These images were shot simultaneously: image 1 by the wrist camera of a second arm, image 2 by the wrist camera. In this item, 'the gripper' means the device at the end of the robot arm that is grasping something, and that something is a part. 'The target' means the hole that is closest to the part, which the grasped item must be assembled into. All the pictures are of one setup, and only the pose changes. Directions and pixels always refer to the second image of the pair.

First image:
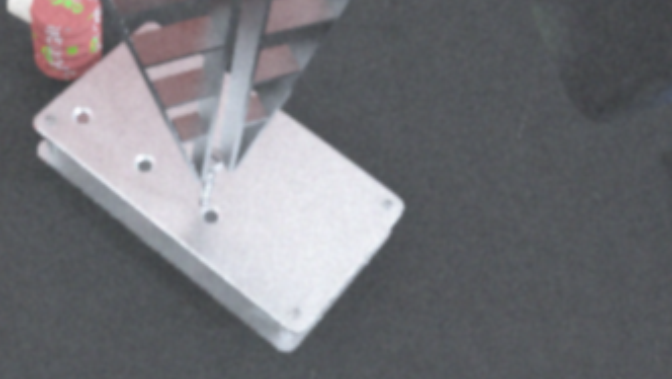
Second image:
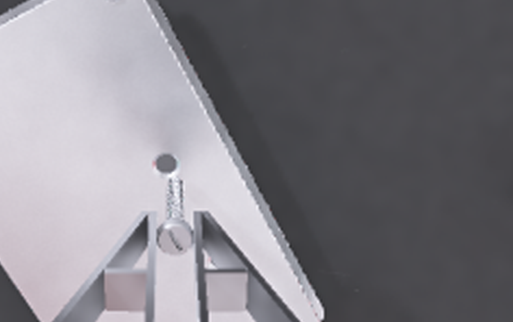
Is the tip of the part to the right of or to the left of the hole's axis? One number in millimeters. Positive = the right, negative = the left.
+2

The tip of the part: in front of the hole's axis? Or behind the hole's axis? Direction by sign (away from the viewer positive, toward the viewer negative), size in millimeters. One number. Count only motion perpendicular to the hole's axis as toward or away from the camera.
+3

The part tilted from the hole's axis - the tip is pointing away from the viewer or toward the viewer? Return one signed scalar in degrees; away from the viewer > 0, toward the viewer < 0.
0

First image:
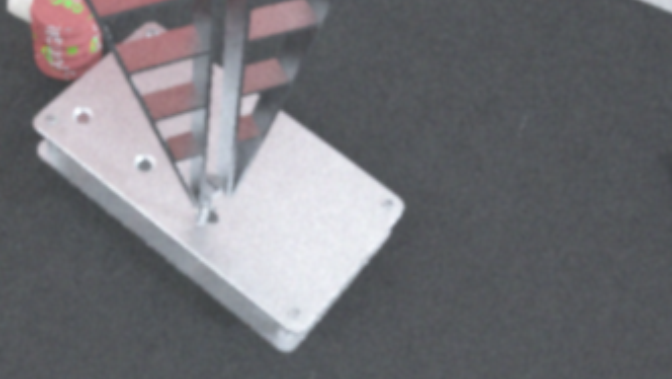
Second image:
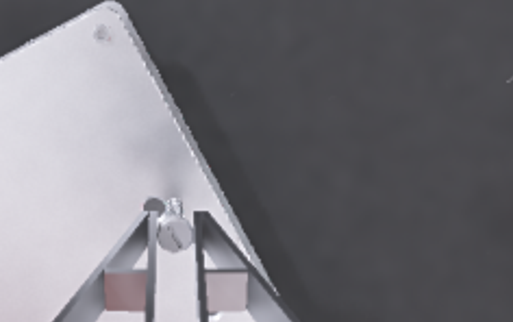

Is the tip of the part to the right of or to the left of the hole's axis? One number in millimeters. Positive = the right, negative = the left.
+5

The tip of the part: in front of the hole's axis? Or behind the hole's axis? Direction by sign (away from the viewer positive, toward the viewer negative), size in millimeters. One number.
-1

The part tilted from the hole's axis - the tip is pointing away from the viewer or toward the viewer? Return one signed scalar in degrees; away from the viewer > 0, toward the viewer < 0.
+6
